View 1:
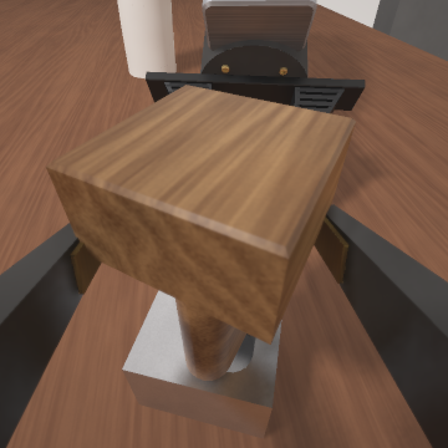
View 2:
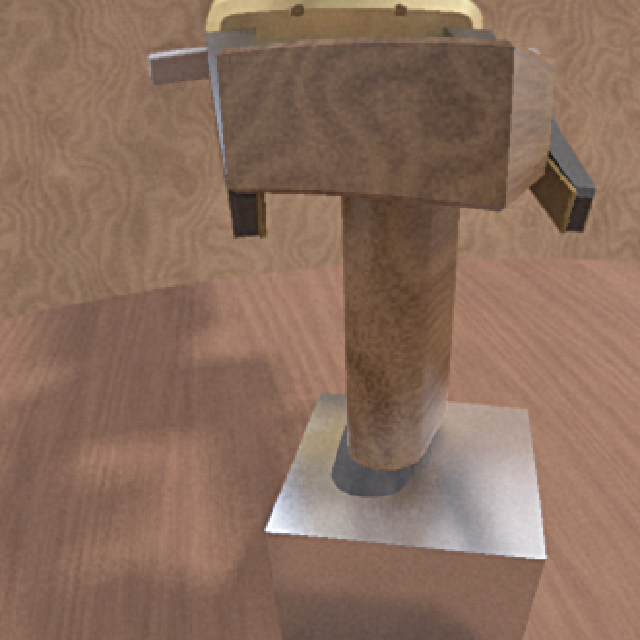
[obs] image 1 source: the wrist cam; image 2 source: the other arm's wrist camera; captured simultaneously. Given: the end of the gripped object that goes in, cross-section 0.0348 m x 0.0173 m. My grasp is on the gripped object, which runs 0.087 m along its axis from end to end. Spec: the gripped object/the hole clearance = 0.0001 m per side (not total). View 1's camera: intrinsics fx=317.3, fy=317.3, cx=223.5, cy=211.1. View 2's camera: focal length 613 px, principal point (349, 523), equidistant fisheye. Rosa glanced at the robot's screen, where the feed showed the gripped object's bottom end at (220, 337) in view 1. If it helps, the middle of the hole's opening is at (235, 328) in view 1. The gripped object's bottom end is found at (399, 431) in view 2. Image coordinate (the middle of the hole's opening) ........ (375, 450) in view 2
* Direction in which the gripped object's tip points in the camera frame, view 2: [0.02, 0.75, 0.66]
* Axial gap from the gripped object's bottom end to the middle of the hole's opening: 0.2 cm
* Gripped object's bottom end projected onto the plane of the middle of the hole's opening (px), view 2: (398, 437)
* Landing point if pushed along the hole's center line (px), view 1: (220, 339)
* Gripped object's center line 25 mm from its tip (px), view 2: (401, 336)

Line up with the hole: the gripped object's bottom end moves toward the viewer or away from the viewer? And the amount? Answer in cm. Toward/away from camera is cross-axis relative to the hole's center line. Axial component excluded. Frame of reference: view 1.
0.5 cm away
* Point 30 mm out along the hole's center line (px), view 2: (376, 332)

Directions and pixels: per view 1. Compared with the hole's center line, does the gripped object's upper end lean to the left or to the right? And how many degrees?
0°

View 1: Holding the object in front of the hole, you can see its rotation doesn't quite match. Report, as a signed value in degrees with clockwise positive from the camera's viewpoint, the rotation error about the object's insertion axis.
+15 degrees
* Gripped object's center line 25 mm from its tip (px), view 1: (219, 301)

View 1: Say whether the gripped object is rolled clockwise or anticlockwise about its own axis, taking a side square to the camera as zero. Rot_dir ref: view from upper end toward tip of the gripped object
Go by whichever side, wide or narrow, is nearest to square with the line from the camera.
Clockwise
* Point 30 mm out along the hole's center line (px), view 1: (237, 283)
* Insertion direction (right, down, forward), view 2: [0.02, 0.75, 0.66]

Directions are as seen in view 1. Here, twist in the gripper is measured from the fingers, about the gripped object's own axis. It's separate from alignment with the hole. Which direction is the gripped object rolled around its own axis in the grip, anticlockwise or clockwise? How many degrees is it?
31° clockwise

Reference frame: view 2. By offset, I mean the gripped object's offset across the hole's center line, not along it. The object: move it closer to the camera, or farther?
Closer

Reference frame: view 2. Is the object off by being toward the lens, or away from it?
Away from the lens, 6 mm.
